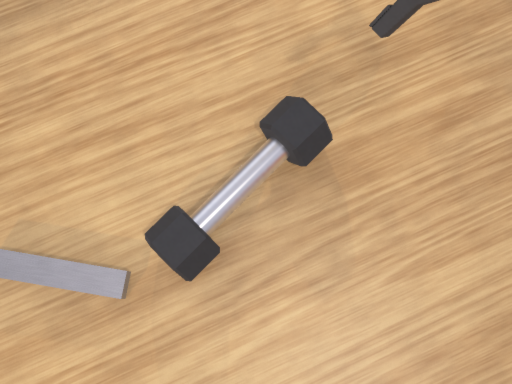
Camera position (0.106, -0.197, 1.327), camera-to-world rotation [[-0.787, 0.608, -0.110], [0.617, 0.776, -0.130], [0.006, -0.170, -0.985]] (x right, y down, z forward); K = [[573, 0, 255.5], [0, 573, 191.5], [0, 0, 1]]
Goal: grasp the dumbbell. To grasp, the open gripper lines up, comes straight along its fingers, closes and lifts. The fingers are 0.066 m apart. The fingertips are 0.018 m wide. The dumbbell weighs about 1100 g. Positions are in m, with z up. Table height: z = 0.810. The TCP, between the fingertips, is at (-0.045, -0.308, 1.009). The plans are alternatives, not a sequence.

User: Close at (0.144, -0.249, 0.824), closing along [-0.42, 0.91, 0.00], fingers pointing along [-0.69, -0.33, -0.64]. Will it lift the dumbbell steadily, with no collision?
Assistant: No

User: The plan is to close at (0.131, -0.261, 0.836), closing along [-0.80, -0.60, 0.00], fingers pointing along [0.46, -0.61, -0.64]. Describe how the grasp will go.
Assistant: A finger hits the dumbbell on the way in.

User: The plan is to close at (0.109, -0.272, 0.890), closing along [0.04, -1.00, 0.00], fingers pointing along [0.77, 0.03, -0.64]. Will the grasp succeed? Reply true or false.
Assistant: false

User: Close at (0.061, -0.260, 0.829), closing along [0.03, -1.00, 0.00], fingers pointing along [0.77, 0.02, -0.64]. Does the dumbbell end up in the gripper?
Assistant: Yes
